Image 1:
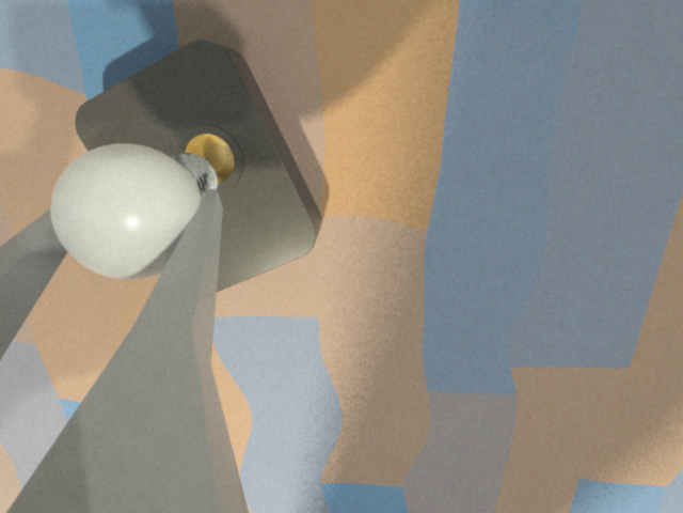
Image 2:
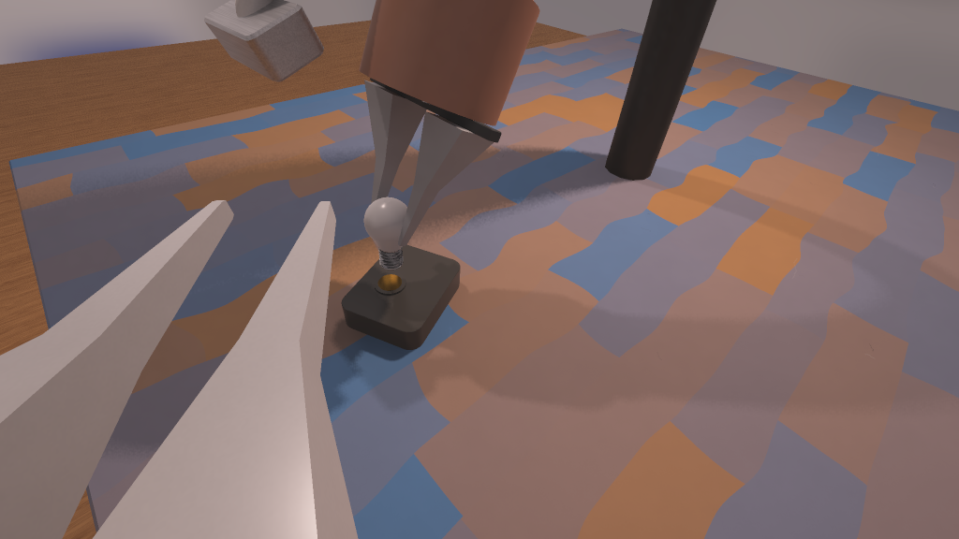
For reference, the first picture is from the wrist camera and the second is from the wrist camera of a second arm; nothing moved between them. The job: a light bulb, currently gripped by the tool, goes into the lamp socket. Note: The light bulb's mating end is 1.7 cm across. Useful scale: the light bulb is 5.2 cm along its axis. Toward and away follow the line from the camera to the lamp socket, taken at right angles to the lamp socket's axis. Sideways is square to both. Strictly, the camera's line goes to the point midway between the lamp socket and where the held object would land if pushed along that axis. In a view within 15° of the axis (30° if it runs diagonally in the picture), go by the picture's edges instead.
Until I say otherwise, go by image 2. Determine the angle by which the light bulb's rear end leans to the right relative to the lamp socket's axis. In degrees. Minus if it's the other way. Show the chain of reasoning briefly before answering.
Leading end at [391, 263]
50 mm back along its center line: [387, 203]
If it were straight, that would be at [385, 205]
The difference has a component of 1.8 px to the right
At about 1.58 px/mm, that's 1.8 / 1.58 = 1.1 mm
Its rear end leans asin(1.1 / 50) = 1° that way, so its leading end points to the left
Final answer: +1
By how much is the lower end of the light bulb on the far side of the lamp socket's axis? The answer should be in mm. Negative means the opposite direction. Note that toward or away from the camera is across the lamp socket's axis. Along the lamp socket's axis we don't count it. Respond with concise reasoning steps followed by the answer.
Image 2: leading end at [391, 263], lamp socket at [389, 282]
Image 1: leading end at [192, 178], lamp socket at [209, 159]
Let g be the gap along the axis, d the offset away from image 2's camera, and s the offset to the right in image 2
s ≈ 2.7 mm
In image 2 it looks 13.7 mm out along the axis: 0.72 g + 0.69 d = 13.7
In image 1 it looks 7.2 mm out along the axis: 0.39 g - 0.59 d + 0.71 s = 7.2
Solving: g = 16.9 mm, d = 2.2 mm
Final answer: +2.2
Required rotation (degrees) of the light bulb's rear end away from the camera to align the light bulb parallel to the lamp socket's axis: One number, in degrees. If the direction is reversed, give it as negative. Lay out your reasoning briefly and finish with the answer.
Leading end at [391, 263]
50 mm back along its center line: [387, 203]
If it were straight, that would be at [385, 205]
The difference has a component of 1.4 px further from the camera
At about 0.86 px/mm, that's 1.4 / 0.86 = 1.6 mm
Its rear end leans asin(1.6 / 50) = 2° that way, so its leading end points nearer to the camera
Final answer: -2
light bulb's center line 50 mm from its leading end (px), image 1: [99, 232]
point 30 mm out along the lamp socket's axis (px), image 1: [170, 174]
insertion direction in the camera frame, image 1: [0.05, -0.36, 0.93]
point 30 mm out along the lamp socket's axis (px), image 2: [386, 251]
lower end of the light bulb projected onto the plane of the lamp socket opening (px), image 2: [393, 280]
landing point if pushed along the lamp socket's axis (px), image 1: [212, 169]
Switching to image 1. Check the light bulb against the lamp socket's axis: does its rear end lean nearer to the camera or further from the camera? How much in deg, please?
0°
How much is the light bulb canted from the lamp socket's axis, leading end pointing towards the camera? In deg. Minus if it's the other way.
0
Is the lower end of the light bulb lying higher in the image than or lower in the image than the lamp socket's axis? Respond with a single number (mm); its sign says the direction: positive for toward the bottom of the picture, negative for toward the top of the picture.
+3.4
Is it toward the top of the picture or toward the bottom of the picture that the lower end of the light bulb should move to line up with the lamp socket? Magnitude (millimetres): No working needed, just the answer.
up, 3.4 mm
